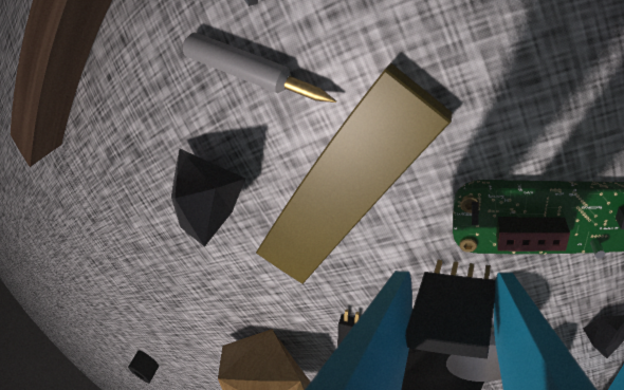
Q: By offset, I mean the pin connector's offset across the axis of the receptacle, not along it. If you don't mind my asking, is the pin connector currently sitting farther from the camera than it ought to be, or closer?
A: farther

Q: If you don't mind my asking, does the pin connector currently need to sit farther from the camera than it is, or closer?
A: closer

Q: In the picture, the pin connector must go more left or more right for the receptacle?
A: More right

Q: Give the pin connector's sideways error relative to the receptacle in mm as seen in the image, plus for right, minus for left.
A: -22.9 mm

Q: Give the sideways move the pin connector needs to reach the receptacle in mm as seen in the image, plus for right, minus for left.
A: +22.9 mm

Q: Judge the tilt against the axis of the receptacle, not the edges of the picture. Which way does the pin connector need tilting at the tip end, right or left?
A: Left

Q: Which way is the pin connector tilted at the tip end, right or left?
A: Right
